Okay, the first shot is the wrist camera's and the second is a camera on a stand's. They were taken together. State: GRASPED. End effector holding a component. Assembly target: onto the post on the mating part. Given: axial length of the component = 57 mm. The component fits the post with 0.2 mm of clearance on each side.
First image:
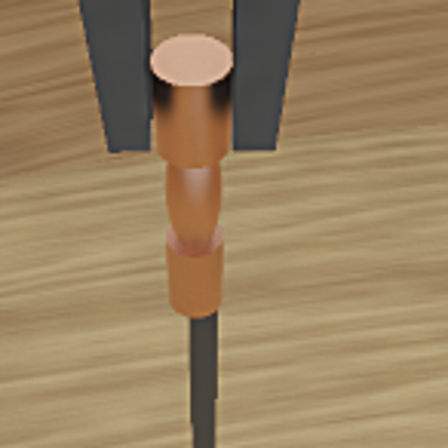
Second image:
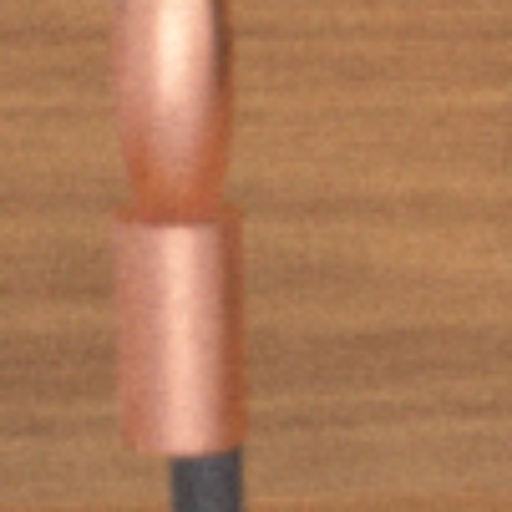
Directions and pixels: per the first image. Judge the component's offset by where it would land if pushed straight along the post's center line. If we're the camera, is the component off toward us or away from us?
toward us
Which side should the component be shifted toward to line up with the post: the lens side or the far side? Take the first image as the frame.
the far side
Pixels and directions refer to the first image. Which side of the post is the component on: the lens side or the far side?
the lens side
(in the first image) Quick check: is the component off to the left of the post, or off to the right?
It's off to the left.
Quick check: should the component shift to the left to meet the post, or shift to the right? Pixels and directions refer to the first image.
It should shift to the right.
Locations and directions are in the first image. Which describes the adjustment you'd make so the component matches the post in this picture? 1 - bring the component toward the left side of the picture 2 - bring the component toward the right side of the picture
2
